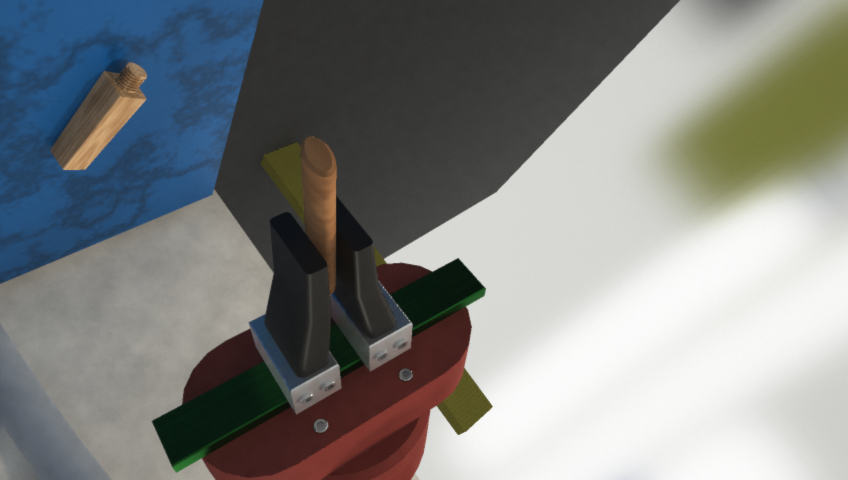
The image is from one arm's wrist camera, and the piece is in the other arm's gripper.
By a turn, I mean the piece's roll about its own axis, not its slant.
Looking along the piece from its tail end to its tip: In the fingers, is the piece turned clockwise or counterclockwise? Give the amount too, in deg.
counterclockwise, 8°
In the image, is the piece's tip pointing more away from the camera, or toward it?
toward
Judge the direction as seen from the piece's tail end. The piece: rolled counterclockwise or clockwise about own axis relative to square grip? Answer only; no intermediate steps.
counterclockwise
